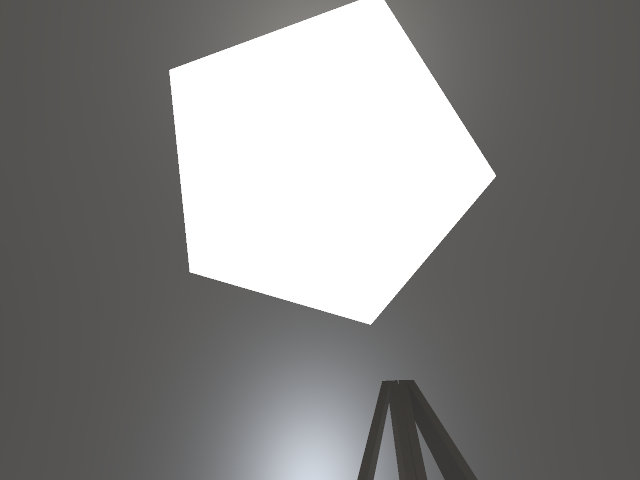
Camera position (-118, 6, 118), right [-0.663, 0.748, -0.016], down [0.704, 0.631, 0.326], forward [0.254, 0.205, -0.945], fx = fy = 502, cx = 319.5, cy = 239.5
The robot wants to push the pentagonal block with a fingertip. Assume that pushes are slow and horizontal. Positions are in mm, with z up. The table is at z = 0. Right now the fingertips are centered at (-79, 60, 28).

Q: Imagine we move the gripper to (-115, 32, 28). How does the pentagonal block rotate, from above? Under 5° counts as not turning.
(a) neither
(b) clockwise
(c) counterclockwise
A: c

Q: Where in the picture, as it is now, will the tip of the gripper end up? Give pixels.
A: (421, 178)

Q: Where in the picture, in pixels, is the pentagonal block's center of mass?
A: (322, 153)

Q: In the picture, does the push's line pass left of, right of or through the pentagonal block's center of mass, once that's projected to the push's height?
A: Right of it

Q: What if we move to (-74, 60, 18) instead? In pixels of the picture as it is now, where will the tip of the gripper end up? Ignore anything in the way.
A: (374, 378)
